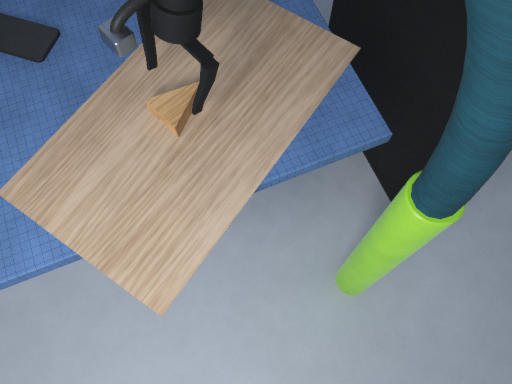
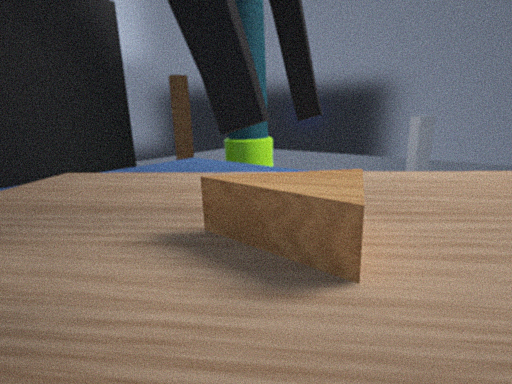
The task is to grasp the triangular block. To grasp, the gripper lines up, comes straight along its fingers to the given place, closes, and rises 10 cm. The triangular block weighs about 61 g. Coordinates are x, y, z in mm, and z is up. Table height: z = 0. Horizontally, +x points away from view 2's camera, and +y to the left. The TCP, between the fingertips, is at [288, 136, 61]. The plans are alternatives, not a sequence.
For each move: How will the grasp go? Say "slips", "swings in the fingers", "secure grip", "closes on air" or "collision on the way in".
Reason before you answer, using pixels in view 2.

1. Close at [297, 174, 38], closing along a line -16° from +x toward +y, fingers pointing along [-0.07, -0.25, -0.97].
Open fingertips: [162, 191] and [247, 153]
Their height above the table: 38 mm
Way in: clear.
Between the pads: nothing. They close 4 mm short of it.
Answer: closes on air

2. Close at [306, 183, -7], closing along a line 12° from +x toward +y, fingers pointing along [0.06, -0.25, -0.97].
Open fingertips: [203, 212] and [215, 284]
Their height above the table: -7 mm
Way in: a finger hits the table at [189, 204].
Answer: collision on the way in
